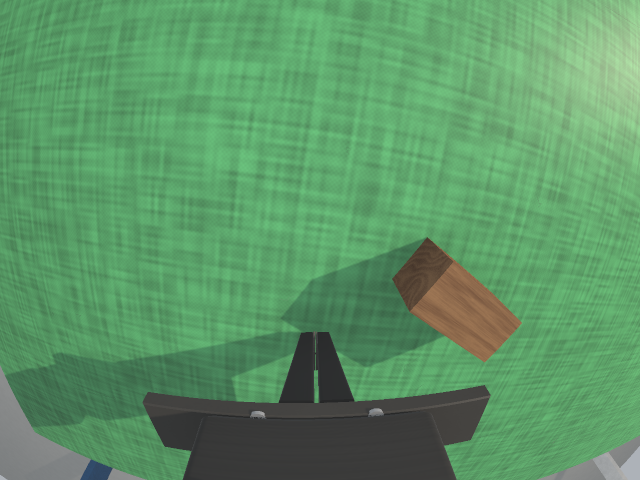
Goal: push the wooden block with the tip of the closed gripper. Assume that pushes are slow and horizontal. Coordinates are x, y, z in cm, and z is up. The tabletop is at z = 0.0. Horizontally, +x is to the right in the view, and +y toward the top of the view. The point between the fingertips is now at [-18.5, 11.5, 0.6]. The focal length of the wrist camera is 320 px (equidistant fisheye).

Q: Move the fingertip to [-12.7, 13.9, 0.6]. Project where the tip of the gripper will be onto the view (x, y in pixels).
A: [449, 286]

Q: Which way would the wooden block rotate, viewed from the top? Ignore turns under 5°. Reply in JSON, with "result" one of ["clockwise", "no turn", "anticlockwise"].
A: {"result": "clockwise"}
